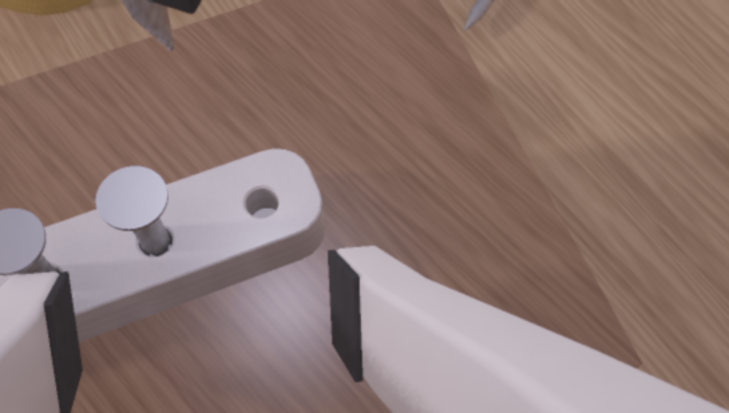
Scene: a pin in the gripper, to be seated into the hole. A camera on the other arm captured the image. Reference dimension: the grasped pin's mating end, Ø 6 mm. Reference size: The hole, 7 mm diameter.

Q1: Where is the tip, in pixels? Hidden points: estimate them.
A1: [171, 48]

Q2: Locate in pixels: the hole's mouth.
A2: [261, 202]

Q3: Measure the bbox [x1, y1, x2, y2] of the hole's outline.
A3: [245, 187, 278, 217]

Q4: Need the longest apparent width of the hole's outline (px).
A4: 34 px

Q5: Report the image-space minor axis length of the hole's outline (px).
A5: 29 px

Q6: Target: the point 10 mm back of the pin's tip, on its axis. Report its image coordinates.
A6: [145, 2]

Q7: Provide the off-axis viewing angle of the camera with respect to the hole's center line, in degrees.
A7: 30°

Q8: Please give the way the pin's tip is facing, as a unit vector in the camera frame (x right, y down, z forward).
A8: [0.20, 0.42, 0.89]

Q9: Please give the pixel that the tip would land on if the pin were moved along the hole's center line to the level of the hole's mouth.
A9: [216, 181]

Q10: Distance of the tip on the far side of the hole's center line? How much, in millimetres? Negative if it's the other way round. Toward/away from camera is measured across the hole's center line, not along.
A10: 7.6

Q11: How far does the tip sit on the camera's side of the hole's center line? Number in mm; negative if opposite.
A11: -7.6

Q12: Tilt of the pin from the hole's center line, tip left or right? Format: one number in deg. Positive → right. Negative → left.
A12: 9

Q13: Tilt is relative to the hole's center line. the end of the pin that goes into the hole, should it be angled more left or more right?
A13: left

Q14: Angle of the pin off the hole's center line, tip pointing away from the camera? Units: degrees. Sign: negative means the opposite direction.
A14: -7

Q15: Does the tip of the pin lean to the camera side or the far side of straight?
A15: It leans to the camera side, by 7°.
